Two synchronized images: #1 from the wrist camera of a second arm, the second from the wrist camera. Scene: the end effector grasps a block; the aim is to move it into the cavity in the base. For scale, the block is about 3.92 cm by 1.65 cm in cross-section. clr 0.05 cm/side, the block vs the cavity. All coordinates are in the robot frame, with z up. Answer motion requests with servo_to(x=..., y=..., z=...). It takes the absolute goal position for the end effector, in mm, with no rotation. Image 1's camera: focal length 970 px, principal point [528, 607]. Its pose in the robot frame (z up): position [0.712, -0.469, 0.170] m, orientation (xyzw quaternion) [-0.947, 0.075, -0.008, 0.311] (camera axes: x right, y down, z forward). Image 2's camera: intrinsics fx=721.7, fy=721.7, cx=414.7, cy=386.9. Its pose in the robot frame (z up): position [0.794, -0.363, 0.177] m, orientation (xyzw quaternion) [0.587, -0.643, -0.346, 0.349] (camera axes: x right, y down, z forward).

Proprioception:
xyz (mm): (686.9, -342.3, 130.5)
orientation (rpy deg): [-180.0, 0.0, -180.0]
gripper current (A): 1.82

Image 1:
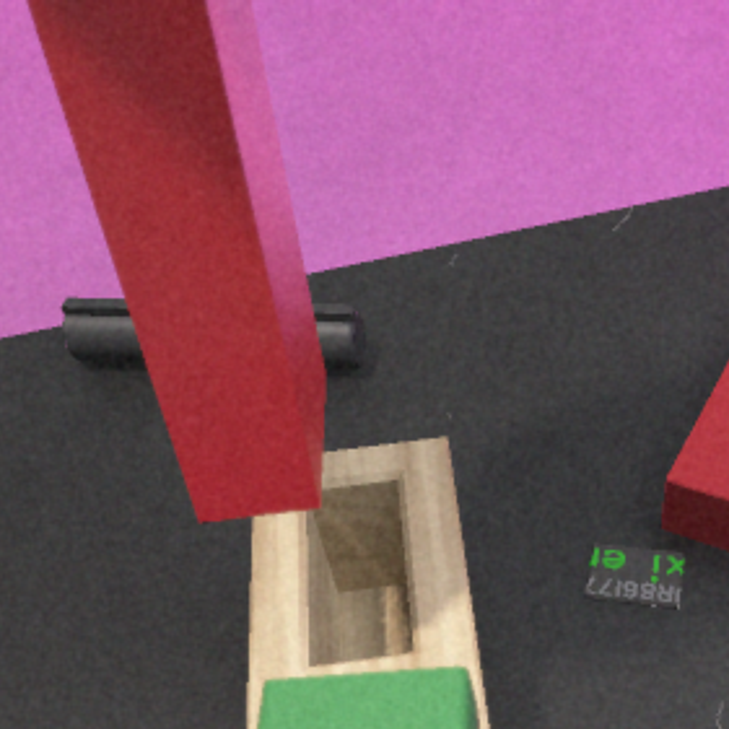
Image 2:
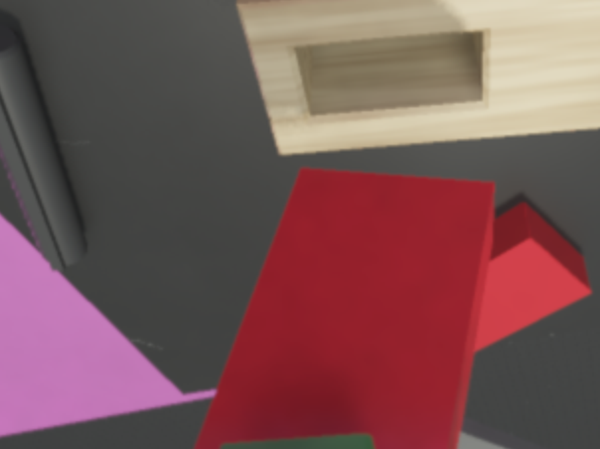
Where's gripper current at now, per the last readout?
1.82 A
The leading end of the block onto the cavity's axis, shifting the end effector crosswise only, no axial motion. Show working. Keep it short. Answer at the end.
Now at (686.9, -342.3, 130.5)
Move by (7.7, 0.0, 0.0)
x: 686.9 + 7.7 = 694.6
y: -342.3 + 0.0 = -342.3
z: 130.5 + 0.0 = 130.5
Answer: servo_to(x=694.6, y=-342.3, z=130.5)
